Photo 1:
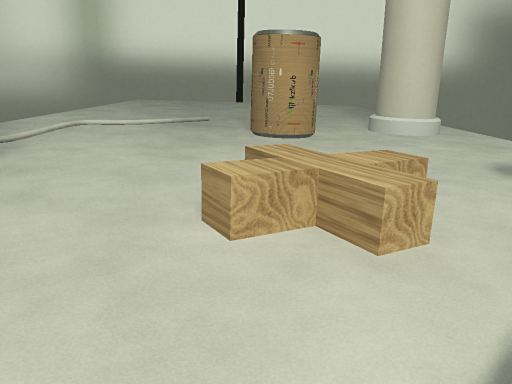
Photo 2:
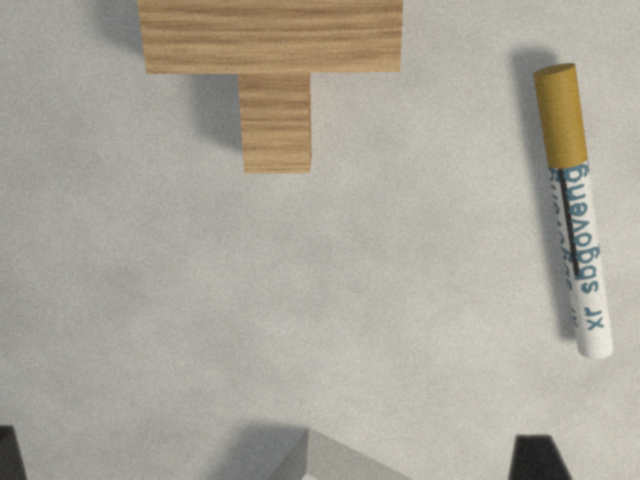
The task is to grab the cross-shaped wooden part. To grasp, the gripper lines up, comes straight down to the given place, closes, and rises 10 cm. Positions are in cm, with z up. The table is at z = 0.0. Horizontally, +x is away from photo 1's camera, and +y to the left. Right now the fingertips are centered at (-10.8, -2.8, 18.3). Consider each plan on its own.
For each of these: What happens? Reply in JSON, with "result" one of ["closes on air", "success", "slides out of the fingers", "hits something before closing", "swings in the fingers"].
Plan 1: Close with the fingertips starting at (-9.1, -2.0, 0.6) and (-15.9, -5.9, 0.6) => {"result": "hits something before closing"}
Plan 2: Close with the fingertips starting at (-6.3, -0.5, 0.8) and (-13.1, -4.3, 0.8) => {"result": "success"}
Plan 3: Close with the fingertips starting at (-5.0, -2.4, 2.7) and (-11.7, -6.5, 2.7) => {"result": "closes on air"}
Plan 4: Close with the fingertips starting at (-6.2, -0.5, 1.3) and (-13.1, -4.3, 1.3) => {"result": "success"}
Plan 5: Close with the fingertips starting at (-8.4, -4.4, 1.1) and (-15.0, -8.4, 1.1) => {"result": "hits something before closing"}
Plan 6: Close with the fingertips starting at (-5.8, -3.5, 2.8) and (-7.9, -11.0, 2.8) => {"result": "closes on air"}
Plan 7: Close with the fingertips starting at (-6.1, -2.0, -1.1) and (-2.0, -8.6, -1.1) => {"result": "hits something before closing"}
